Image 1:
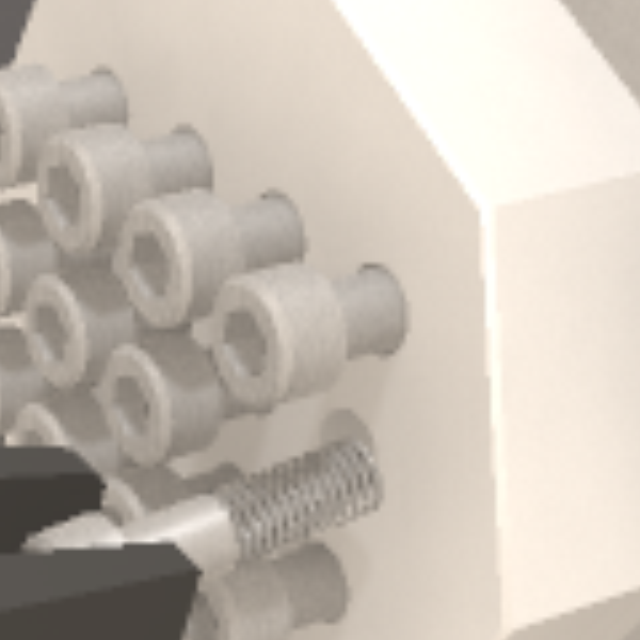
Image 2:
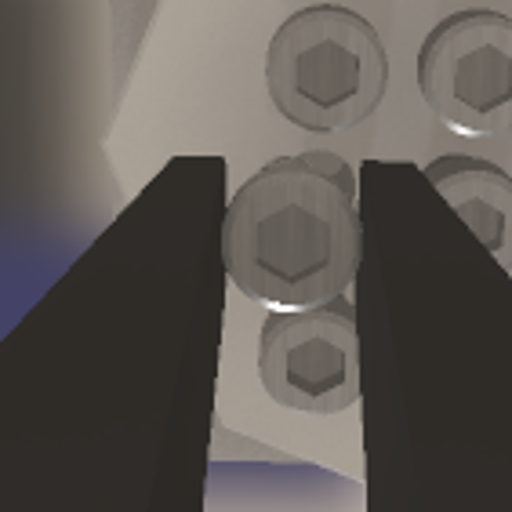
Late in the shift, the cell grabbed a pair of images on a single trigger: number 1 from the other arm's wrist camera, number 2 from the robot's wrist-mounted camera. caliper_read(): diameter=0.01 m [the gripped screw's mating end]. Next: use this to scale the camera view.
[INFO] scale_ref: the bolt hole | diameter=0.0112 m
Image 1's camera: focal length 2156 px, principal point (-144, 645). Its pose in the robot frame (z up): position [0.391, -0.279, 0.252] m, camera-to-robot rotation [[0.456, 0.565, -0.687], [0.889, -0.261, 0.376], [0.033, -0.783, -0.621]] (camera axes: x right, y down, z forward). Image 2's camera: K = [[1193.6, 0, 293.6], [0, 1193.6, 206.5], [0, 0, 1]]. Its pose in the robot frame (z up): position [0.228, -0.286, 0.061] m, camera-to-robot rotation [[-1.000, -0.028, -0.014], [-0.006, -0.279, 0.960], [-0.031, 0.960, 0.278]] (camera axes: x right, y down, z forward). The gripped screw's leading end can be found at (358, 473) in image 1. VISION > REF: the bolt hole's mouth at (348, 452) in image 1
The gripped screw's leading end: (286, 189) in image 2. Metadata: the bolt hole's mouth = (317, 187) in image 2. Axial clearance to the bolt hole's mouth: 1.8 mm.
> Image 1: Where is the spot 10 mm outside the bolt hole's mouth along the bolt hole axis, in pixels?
(282, 470)
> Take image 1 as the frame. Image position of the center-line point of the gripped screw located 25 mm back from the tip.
(185, 544)
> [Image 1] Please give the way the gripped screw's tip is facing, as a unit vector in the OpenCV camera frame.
[0.89, -0.36, 0.28]
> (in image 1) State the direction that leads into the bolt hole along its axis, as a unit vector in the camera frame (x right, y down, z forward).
[0.89, -0.26, 0.38]
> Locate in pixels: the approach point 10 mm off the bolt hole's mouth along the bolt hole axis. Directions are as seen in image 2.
(319, 206)
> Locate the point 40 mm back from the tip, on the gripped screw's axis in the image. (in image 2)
(291, 238)
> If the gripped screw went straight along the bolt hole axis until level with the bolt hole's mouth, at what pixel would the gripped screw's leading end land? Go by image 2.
(286, 186)
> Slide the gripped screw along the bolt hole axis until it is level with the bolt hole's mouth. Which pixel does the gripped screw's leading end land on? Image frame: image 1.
(370, 470)
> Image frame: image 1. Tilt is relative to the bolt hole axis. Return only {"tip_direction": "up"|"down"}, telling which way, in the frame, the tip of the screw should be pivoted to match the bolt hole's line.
{"tip_direction": "down"}
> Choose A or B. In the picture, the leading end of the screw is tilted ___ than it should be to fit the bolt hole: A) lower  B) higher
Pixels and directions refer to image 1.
B
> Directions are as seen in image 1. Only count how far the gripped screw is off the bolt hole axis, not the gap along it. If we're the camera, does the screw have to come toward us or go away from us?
away from us
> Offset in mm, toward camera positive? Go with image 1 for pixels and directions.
3.4 mm
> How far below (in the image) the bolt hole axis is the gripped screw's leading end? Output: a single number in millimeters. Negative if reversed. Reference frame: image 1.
+2.9
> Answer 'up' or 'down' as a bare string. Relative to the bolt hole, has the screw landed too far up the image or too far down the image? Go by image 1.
down
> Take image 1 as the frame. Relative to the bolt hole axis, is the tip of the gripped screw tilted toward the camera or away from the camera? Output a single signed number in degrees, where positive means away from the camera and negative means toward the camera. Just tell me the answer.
-5
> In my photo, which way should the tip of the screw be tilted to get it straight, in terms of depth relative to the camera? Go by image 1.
Away from the camera
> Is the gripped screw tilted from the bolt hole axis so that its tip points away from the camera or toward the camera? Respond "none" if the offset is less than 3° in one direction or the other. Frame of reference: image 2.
away
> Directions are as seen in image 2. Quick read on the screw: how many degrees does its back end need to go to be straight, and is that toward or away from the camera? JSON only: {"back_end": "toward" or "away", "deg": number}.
{"back_end": "away", "deg": 8}
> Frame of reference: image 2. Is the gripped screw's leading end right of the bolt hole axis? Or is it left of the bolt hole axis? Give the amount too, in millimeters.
left, 4.5 mm
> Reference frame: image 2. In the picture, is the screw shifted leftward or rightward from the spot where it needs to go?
It's shifted leftward.
